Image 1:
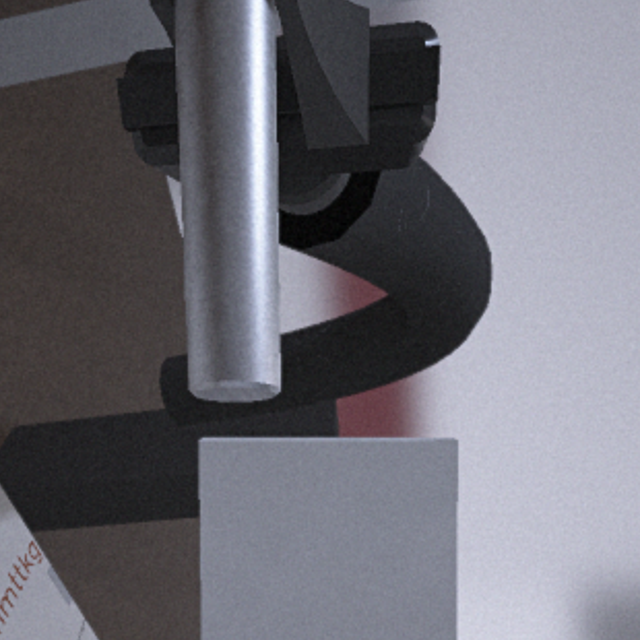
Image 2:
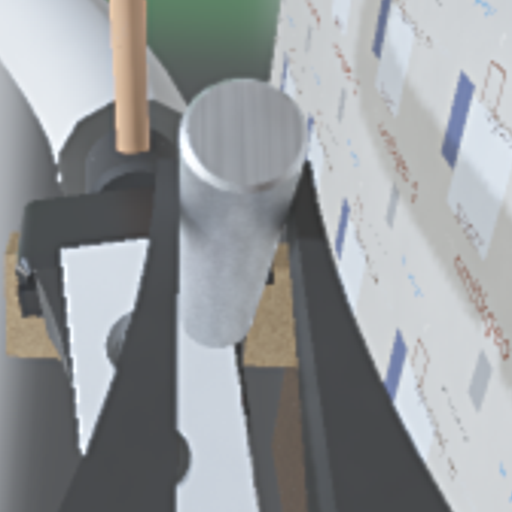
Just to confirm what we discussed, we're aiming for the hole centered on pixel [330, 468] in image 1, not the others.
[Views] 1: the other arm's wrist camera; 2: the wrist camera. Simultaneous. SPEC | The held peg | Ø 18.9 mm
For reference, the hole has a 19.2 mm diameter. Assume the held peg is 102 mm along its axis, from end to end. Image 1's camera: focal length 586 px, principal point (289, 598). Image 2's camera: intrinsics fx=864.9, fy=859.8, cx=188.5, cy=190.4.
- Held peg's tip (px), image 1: (235, 394)
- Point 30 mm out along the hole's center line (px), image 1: (329, 327)
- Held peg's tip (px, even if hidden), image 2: (216, 312)
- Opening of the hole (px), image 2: (141, 345)
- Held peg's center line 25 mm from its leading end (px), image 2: (220, 284)
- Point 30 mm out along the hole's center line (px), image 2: (137, 333)
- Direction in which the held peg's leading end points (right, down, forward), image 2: [-0.01, 0.39, 0.92]
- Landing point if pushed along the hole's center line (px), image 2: (213, 319)
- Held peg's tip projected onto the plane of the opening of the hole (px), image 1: (235, 465)
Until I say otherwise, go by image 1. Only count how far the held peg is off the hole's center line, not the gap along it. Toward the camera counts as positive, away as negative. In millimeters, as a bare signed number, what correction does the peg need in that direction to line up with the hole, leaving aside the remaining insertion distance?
-4.6
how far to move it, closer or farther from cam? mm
farther, 4.6 mm
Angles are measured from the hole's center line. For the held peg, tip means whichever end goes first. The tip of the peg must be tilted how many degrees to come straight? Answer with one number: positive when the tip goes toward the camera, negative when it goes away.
+7.3°
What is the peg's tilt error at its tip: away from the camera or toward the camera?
The tip is off by 7.3° away from the camera.
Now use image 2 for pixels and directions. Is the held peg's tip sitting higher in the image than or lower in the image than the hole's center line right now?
Higher
